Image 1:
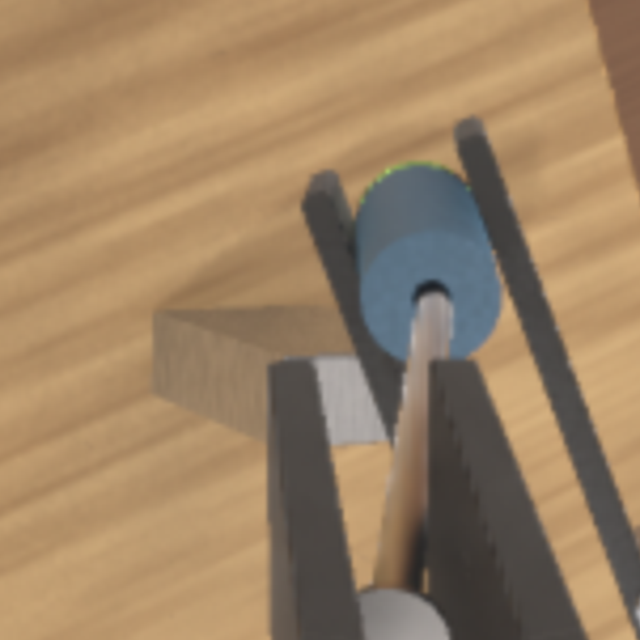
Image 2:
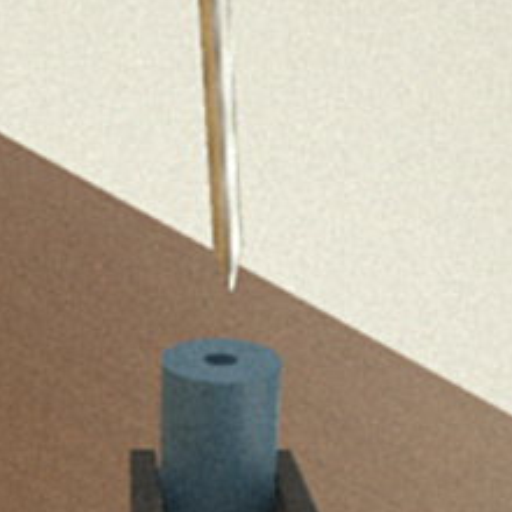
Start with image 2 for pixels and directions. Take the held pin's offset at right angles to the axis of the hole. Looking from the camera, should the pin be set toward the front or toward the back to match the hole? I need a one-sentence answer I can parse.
It should be set toward the front.
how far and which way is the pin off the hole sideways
1 mm right
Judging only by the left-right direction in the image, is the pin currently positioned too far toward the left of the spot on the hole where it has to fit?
No
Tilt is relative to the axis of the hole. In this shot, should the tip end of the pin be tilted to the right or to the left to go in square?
It should be tilted to the left.
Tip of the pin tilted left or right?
Right
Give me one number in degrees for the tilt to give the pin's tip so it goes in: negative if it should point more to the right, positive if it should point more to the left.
+5°
